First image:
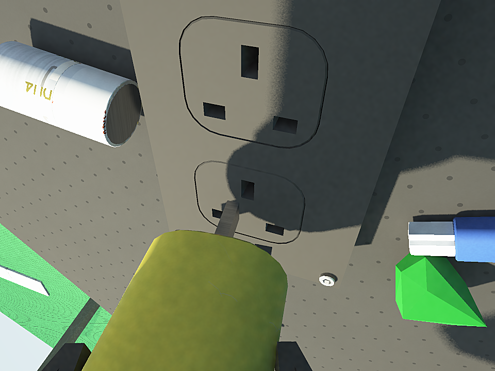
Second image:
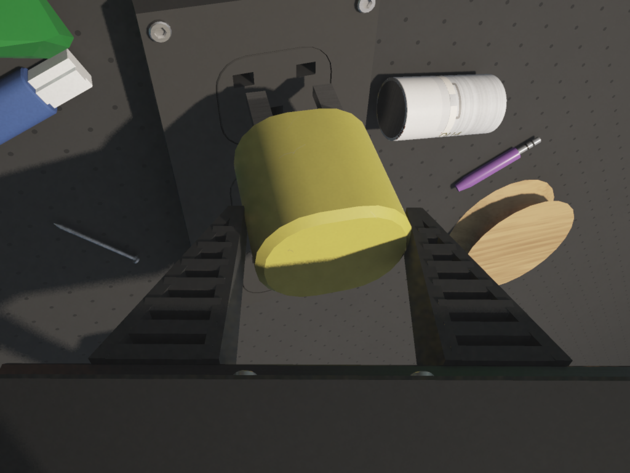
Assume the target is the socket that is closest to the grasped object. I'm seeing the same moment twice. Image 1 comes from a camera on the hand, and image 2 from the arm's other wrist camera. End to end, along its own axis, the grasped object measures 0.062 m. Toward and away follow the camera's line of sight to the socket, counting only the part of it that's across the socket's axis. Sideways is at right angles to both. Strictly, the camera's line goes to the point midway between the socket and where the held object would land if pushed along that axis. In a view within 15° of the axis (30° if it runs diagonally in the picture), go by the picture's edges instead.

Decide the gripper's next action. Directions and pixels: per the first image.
Tilt the grasped object's rear end 5° to the left and 4° away from the viewer, pivoting on its tip. Shift the grasped object 1.4 mm to the right. Then guide it straight in.
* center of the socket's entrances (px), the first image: (247, 205)
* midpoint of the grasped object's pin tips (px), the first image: (233, 224)
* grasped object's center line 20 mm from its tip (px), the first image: (217, 271)
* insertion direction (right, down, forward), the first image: [0.33, -0.65, 0.69]
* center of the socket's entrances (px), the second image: (276, 99)
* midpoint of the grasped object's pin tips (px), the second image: (289, 116)
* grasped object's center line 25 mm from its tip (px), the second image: (305, 165)
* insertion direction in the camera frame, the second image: [-0.34, -0.71, 0.62]
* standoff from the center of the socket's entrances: 10.6 mm
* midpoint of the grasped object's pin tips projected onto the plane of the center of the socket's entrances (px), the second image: (279, 99)
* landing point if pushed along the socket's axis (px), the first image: (243, 203)
